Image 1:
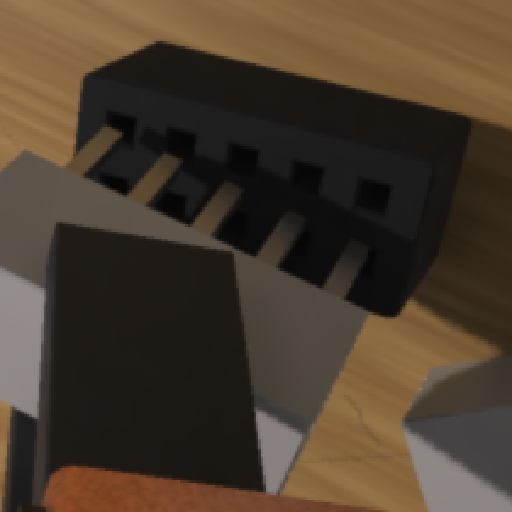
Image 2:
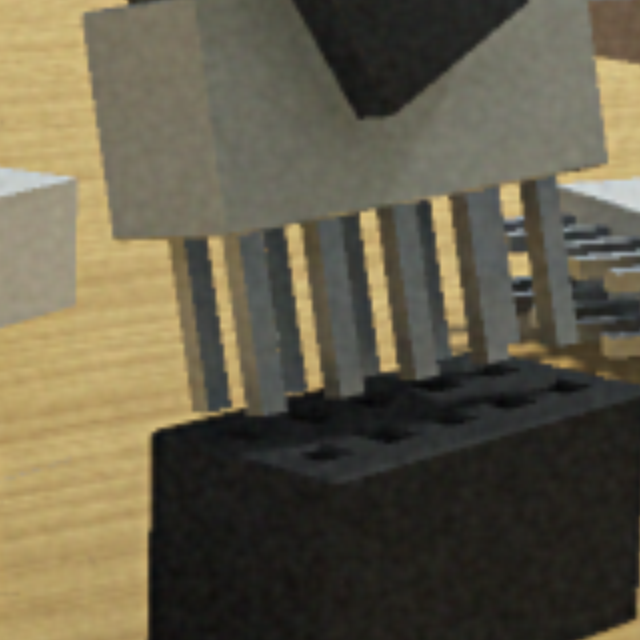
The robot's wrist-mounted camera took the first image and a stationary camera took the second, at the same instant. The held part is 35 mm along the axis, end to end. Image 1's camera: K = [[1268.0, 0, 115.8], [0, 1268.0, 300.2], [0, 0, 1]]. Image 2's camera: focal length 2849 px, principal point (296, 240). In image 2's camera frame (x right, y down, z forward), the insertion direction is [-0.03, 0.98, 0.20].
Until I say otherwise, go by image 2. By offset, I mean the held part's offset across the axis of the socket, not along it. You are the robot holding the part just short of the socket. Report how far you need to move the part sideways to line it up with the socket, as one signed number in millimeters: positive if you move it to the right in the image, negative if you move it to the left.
+1.8 mm

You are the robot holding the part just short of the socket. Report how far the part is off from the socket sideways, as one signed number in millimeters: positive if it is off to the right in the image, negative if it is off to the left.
-1.8 mm

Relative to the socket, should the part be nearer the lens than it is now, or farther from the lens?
Nearer

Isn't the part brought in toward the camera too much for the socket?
No

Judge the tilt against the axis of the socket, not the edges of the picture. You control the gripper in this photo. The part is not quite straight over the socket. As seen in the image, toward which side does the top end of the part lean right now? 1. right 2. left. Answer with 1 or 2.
2

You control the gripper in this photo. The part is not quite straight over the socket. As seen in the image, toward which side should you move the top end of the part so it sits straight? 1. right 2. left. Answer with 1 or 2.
1

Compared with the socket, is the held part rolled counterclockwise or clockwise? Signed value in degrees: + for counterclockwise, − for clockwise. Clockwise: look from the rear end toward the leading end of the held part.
-11

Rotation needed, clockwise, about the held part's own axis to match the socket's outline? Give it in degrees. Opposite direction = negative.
-11

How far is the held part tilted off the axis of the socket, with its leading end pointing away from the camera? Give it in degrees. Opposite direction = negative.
-7

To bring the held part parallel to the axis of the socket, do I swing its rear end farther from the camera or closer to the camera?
Closer
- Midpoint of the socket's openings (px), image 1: (236, 194)
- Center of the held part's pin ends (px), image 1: (222, 219)
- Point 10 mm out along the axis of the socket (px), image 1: (206, 218)
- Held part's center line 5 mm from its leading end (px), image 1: (207, 240)
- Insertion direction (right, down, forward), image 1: [0.42, -0.35, 0.84]
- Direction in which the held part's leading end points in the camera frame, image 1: [0.42, -0.53, 0.73]
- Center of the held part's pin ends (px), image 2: (390, 376)
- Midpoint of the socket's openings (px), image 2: (409, 408)
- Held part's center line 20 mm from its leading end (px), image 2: (358, 146)
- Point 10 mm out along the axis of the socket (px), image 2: (414, 294)
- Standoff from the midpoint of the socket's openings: 2.2 mm
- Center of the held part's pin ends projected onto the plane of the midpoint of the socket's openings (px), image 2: (389, 401)
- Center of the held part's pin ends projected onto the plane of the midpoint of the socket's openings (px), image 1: (229, 214)

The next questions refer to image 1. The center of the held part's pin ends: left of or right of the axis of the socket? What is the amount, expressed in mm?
Left, 0.9 mm
